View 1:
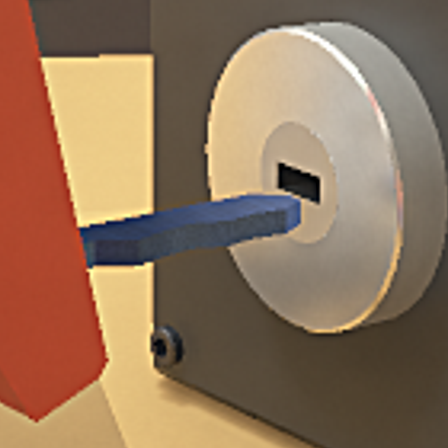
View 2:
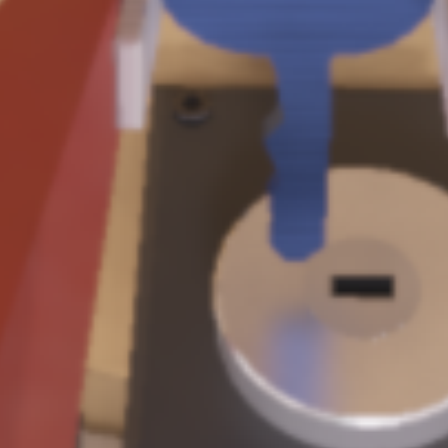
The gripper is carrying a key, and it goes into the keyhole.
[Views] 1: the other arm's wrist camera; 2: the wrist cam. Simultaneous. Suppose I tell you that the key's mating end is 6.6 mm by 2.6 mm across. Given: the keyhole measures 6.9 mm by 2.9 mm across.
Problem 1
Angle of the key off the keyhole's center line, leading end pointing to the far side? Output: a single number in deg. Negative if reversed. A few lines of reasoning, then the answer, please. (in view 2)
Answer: If it were straight, the key would be seen about 34° from end-on
It's seen about 35° from end-on
Its back end leans 35 - 34 = 1° to the far side, so its leading end points to the near side
Answer: -1
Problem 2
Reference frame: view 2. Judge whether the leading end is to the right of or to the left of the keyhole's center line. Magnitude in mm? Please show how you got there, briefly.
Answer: Leading end at (294, 251), keyhole at (362, 286)
Gap along the axis ≈ 6.3 mm
Pushed straight in, it lands at (294, 284)
Its miss has a component of 67.8 px left
Scale that way ≈ 9.39 px/mm
Offset = 67.8 / 9.39 = 7.2 mm
Answer: Left, 7.2 mm
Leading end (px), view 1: (293, 209)
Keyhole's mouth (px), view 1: (298, 182)
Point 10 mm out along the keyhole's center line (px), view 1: (218, 197)
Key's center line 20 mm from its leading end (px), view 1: (120, 244)
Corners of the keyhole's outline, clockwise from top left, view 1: (277, 161), (320, 177), (319, 204), (277, 188)
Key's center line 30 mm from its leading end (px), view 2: (295, 65)
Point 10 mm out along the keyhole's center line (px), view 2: (364, 232)
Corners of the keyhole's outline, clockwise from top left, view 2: (329, 274), (394, 275), (395, 299), (329, 297)
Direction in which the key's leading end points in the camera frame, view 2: [0.05, 0.74, 0.67]
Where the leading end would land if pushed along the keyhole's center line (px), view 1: (343, 200)
